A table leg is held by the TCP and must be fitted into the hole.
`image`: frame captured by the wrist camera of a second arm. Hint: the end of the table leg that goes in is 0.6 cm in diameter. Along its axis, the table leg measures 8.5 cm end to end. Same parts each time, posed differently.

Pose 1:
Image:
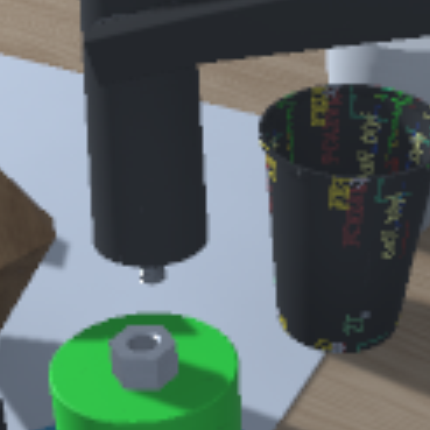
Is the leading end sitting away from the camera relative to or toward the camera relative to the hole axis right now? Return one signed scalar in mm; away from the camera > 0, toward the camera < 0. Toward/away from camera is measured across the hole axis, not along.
+11.3
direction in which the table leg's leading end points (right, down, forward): [0.05, 0.84, 0.55]
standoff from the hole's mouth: 9.7 mm

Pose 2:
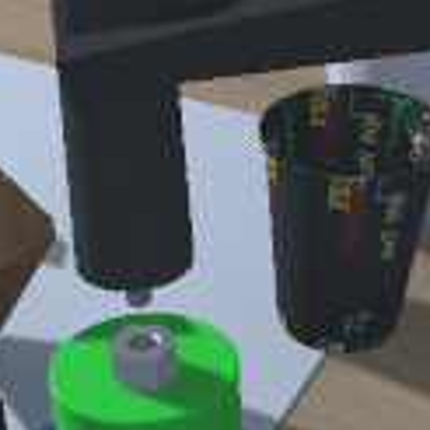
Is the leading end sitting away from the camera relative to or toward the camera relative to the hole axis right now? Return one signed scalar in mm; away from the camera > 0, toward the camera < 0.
0.0
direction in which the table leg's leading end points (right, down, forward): [0.07, 0.83, 0.55]
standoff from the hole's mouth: 11.1 mm

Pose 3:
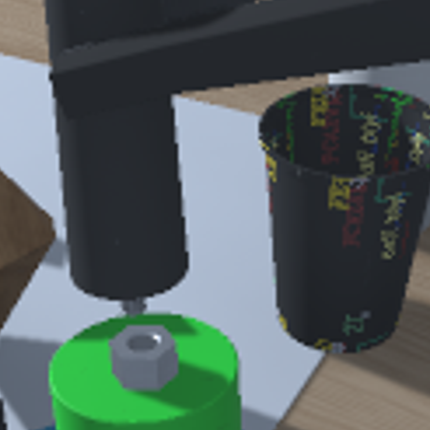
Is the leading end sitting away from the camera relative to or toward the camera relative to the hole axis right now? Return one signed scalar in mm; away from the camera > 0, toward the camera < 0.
+0.4
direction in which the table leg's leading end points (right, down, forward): [0.07, 0.83, 0.55]
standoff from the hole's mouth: 8.8 mm

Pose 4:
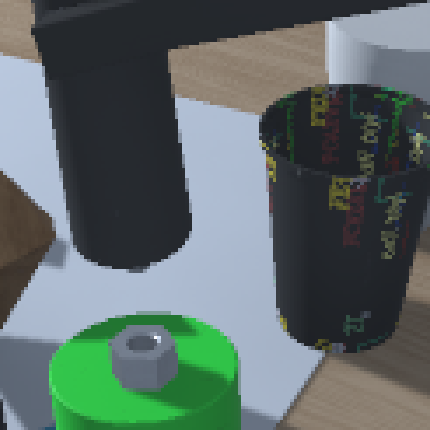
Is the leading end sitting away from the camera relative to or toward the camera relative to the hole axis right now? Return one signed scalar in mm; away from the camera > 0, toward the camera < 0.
+1.8
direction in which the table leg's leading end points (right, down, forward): [0.11, 0.71, 0.69]
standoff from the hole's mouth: 19.2 mm

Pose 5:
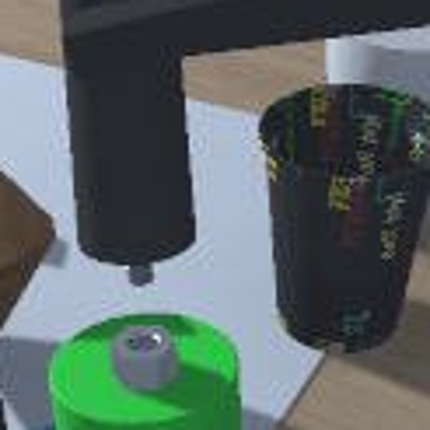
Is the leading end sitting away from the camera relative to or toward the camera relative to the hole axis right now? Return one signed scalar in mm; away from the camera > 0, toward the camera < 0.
+3.8
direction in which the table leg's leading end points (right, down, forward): [0.07, 0.86, 0.50]
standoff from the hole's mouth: 14.0 mm

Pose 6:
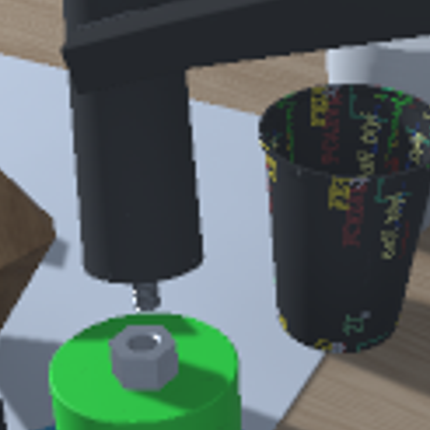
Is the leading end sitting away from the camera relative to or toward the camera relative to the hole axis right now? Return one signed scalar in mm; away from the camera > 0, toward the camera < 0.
-4.3
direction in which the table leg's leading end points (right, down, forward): [0.08, 0.91, 0.40]
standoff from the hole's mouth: 12.2 mm

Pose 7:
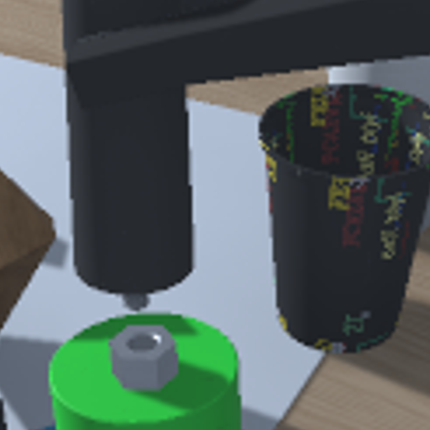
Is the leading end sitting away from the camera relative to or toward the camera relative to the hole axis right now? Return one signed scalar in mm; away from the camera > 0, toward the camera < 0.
-2.1
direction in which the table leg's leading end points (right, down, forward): [0.03, 0.83, 0.56]
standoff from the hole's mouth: 11.7 mm

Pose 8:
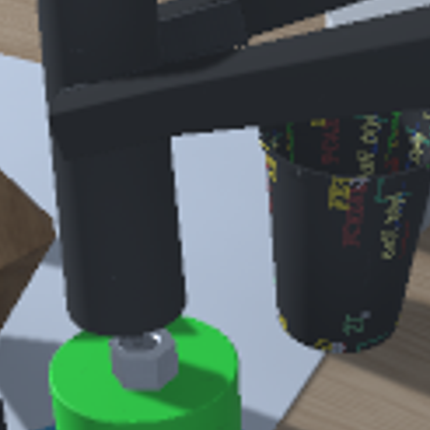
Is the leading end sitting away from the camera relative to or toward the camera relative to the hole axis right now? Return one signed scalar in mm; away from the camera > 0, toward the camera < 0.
-5.7
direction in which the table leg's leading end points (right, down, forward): [0.07, 0.83, 0.55]
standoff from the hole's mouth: 3.7 mm
